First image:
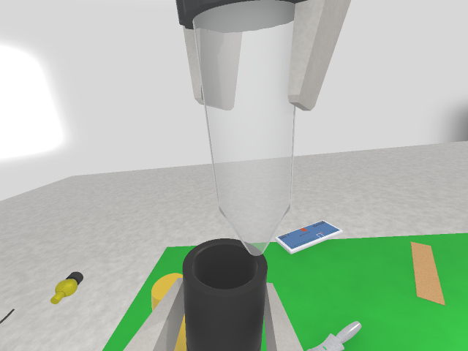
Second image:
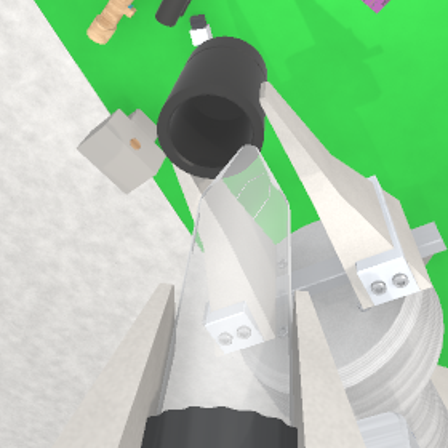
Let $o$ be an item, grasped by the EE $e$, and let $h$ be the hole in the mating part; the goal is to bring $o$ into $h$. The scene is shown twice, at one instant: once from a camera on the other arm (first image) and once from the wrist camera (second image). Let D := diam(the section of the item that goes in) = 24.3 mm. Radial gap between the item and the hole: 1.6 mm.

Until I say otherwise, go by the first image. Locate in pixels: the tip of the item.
(256, 249)
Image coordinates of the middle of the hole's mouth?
(225, 261)
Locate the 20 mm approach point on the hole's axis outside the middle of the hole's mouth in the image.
(226, 219)
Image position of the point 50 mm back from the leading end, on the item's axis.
(249, 114)
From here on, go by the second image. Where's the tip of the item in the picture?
(249, 152)
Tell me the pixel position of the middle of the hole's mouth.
(210, 133)
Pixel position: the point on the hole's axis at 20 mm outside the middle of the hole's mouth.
(200, 168)
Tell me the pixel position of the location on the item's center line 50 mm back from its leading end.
(234, 317)
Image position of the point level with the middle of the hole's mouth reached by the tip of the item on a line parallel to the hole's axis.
(251, 134)
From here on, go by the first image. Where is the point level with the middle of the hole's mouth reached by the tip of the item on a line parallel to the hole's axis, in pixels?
(254, 273)
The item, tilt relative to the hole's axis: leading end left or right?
right
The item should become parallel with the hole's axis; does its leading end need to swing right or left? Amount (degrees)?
left, 6 degrees
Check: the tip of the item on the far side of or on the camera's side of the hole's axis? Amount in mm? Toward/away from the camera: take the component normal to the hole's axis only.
camera's side, 6.0 mm
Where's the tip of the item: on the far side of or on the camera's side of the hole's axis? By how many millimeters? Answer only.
camera's side, 6.0 mm
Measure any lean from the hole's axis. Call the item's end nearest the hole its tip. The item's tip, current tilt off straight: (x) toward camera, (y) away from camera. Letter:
y
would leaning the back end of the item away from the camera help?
yes
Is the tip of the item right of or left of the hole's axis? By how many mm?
right, 12.2 mm
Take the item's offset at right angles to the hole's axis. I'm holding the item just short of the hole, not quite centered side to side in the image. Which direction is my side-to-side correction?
Leftward.
